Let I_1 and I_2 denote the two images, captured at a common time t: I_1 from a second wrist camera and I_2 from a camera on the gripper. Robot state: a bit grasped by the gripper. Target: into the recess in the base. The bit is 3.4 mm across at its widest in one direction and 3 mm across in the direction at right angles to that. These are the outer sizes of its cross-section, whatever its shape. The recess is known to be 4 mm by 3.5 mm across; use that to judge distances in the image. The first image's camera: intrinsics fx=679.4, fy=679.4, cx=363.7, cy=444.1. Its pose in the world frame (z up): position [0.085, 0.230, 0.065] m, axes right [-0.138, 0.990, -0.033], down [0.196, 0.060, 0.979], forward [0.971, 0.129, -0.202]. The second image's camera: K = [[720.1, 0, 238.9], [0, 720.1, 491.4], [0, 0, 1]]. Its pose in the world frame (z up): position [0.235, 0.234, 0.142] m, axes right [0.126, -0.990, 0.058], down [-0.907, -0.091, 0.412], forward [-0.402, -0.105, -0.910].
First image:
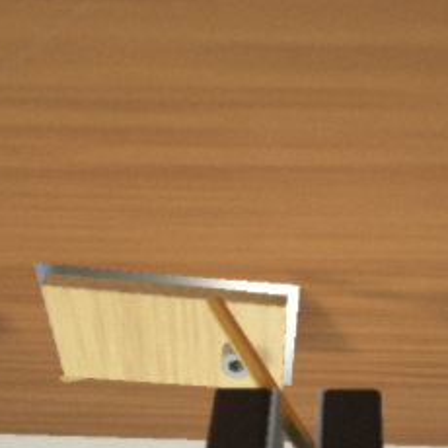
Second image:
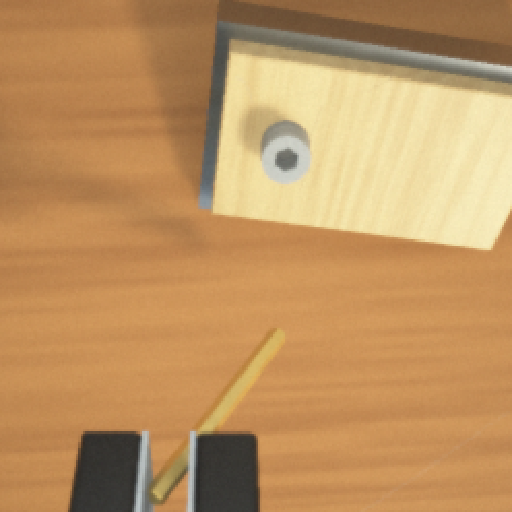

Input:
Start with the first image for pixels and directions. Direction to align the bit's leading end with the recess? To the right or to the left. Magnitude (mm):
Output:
right, 6.4 mm
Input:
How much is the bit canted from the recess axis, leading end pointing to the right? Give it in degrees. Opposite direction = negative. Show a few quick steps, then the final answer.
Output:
Leading end at (214, 302)
30 mm back along its center line: (279, 406)
If it were straight, that would be at (194, 416)
The difference has a component of 83.0 px to the right
At about 6.19 px/mm, that's 83.0 / 6.19 = 13.4 mm
Its back end leans asin(13.4 / 30) = 27° that way, so its leading end points to the left
Answer: -27
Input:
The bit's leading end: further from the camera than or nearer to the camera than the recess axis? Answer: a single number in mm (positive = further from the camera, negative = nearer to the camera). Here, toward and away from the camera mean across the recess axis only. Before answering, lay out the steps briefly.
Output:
The first image: leading end at (214, 302), recess at (236, 366)
The second image: leading end at (278, 335), recess at (286, 160)
Let g be the gap along the axis, d the offset away from the first image's camera, and s the offset to the right in the first image
s ≈ -6.4 mm
In the first image it looks -11.6 mm out along the axis: 0.68 g + 0.73 d + 0.02 s = -11.6
In the second image it looks 28.2 mm out along the axis: 0.48 g - 0.82 d - 0.31 s = 28.2
Solving: g = 10.7 mm, d = -25.7 mm
Answer: -25.7
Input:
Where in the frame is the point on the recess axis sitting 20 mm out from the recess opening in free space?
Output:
(228, 431)
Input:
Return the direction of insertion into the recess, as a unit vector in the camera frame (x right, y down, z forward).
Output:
[-0.04, -0.76, 0.65]
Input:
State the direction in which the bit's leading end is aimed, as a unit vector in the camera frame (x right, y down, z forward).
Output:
[-0.48, -0.69, 0.53]
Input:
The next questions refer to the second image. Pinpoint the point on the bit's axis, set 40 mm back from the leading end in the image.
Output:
(162, 486)
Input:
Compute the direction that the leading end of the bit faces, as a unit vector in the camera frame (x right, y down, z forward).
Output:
[0.46, -0.68, 0.57]
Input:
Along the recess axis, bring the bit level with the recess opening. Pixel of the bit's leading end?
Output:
(276, 296)
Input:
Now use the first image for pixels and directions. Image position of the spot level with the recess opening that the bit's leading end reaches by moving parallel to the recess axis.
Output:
(219, 268)
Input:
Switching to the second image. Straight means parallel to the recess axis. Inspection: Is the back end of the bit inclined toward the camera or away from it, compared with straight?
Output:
The back end is inclined 6° toward the camera.
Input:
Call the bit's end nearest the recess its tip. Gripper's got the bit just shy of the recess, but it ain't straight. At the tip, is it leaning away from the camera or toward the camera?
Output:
Away
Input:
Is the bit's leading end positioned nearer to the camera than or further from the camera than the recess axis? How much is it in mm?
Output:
further, 26.4 mm
